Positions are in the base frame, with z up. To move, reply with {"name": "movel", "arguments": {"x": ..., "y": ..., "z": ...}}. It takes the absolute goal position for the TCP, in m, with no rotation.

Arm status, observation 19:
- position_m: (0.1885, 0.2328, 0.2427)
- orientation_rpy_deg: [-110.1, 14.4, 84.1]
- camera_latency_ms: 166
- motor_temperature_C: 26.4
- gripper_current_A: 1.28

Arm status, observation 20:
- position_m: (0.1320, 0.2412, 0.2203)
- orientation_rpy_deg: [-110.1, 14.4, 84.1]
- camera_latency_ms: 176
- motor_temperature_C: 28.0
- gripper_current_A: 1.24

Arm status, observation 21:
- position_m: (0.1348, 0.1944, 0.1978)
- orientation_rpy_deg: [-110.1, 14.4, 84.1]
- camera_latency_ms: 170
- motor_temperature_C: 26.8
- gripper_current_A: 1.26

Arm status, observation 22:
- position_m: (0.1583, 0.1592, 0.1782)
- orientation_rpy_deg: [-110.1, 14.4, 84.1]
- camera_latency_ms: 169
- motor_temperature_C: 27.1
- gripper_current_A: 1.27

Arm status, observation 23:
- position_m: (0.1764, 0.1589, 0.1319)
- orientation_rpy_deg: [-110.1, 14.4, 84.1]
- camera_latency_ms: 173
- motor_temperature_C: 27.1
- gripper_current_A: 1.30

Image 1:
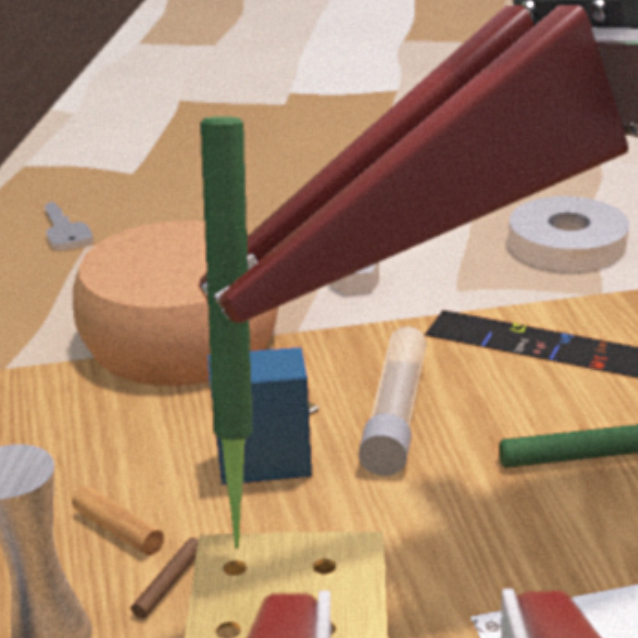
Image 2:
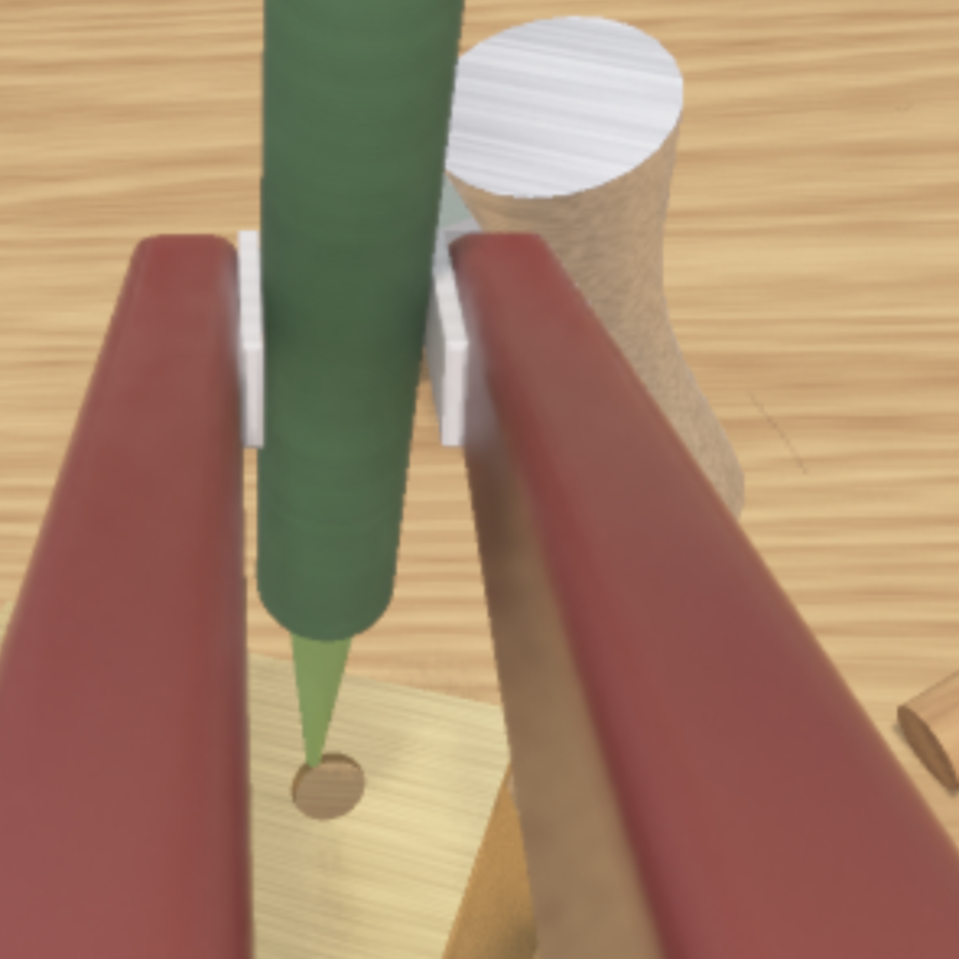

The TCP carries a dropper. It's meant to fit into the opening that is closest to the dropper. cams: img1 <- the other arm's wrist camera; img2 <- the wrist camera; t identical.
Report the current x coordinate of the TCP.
0.1764 m
